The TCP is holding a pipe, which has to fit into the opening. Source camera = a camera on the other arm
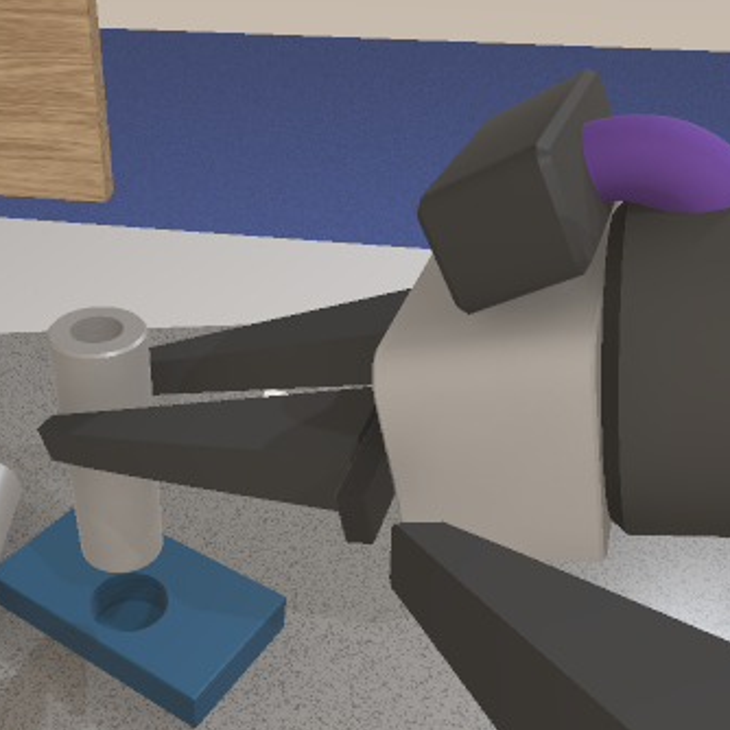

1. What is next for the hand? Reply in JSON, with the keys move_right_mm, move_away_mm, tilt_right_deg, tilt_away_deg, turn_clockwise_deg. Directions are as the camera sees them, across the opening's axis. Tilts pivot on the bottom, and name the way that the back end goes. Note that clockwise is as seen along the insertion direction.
{"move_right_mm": 0.0, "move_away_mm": 0.1, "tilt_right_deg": 0, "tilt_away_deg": 0, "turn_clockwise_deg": 0}
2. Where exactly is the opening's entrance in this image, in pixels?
(129, 601)
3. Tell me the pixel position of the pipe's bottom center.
(122, 543)
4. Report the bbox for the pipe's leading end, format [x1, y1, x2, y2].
[81, 516, 162, 572]
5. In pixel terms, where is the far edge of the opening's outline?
(125, 573)
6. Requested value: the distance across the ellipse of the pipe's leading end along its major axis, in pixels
81
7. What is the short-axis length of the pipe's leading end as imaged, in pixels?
55
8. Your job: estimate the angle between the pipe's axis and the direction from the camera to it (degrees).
46
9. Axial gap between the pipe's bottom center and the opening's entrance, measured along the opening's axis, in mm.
29.3 mm
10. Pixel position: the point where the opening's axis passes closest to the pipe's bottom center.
(122, 543)
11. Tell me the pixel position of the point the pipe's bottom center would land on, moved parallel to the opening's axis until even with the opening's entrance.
(129, 601)
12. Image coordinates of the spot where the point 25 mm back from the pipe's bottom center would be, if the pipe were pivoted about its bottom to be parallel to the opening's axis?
(115, 487)
